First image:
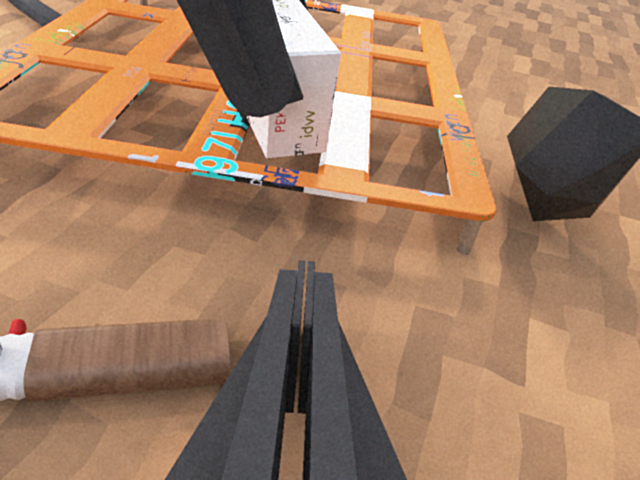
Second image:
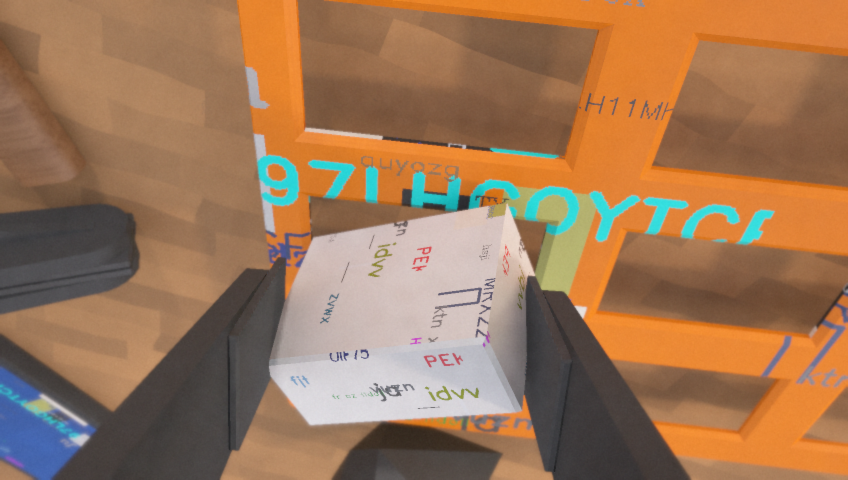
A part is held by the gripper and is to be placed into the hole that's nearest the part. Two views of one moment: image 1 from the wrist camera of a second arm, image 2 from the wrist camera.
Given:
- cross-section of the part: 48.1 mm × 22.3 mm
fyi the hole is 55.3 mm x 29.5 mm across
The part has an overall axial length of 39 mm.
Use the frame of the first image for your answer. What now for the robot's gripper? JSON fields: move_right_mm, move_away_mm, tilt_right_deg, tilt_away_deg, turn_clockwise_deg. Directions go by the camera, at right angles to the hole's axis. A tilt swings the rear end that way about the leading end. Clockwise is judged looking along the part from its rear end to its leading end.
{"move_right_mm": 4.0, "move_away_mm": -0.4, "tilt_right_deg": 1, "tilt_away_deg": 5, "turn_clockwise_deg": 26}
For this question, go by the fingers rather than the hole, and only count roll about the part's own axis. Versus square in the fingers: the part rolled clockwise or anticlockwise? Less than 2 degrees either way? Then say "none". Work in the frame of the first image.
anticlockwise
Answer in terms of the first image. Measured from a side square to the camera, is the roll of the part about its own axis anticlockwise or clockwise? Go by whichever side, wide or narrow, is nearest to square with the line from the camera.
anticlockwise
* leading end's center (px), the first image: (277, 120)
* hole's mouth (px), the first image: (286, 128)
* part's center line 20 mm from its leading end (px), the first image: (280, 71)
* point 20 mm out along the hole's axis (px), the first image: (292, 78)
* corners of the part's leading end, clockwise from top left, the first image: (236, 91), (284, 88), (323, 152), (268, 158)
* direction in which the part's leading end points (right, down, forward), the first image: [-0.12, 0.72, 0.69]
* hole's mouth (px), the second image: (423, 257)
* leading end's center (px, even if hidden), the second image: (423, 253)
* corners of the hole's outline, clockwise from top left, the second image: (307, 199), (548, 226), (526, 309), (312, 285)
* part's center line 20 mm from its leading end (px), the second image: (406, 317)
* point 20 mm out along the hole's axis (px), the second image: (414, 321)
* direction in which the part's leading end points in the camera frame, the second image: [0.18, -0.67, 0.72]
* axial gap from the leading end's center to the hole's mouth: 3 mm
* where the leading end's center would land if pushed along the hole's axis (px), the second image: (424, 246)
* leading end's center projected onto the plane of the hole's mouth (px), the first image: (276, 126)
